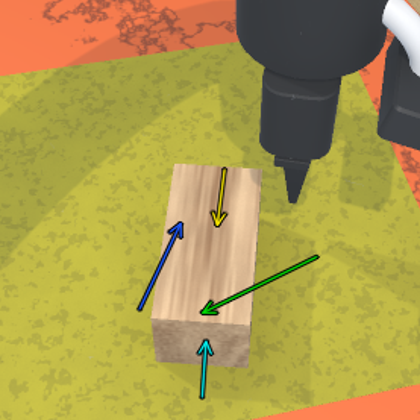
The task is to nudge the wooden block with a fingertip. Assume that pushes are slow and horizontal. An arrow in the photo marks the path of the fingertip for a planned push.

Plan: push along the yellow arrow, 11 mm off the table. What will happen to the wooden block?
It slides along with almost no turn.
